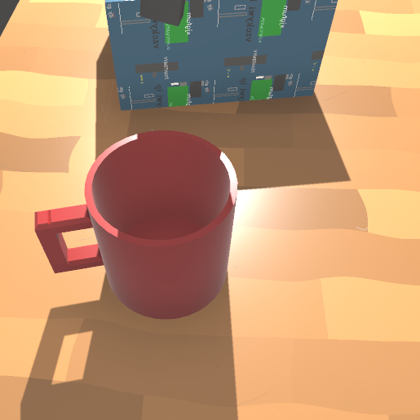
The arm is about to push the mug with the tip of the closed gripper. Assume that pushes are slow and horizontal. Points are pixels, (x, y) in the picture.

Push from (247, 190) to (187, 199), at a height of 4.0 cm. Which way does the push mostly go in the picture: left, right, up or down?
left

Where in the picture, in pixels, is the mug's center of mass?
(154, 236)

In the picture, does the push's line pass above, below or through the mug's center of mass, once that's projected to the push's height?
Above it

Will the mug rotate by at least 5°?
Yes.
